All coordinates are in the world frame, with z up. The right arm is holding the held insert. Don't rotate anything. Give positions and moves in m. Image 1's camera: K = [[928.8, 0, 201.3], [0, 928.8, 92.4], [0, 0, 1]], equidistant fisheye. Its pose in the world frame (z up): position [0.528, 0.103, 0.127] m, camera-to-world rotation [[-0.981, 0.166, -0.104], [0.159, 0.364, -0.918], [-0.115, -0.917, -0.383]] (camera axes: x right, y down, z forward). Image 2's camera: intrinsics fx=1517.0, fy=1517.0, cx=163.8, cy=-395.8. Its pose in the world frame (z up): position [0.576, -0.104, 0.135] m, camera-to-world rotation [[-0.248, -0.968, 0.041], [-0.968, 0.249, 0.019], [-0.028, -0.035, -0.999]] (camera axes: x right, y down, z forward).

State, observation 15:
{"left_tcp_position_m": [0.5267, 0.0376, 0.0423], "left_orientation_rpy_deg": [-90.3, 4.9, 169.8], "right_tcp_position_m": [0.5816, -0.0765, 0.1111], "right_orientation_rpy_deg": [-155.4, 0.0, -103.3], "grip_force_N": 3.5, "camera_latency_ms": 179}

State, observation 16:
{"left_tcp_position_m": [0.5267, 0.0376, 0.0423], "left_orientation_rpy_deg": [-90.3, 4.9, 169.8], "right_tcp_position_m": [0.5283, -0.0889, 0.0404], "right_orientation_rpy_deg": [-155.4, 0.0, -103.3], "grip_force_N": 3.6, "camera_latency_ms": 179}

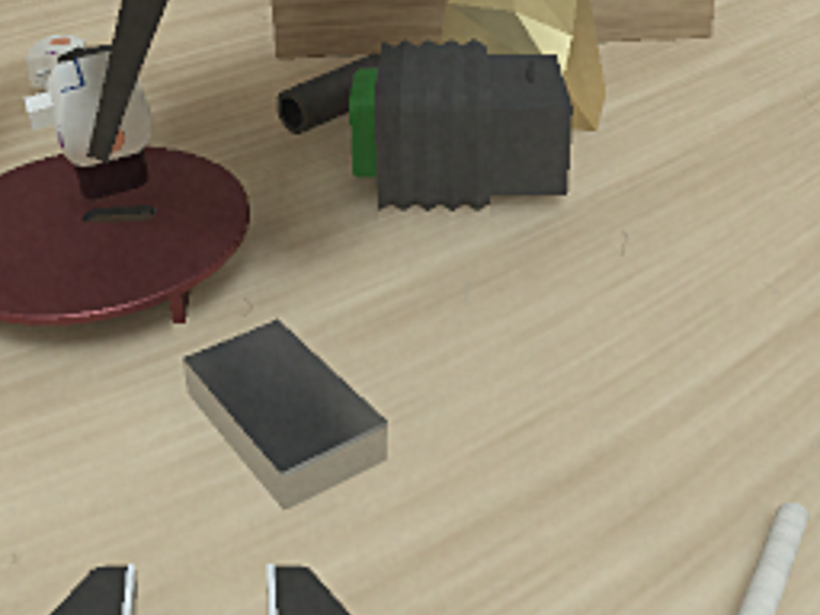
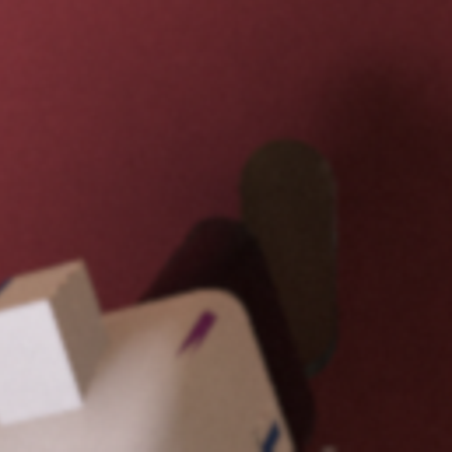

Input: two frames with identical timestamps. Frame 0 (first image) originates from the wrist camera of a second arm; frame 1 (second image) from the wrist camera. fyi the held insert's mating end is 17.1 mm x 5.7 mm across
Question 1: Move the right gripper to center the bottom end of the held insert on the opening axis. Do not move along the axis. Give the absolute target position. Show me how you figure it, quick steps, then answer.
Now at [0.5283, -0.0889, 0.0404]
Move by [0.0003, -0.0032, 0.0000]
x: 0.5283 + 0.0003 = 0.5286
y: -0.0889 - 0.0032 = -0.0921
z: 0.0404 + 0.0000 = 0.0404
Final answer: [0.5286, -0.0921, 0.0404]

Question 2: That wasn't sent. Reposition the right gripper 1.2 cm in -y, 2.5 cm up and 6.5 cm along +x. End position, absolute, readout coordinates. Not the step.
[0.5933, -0.1009, 0.0654]
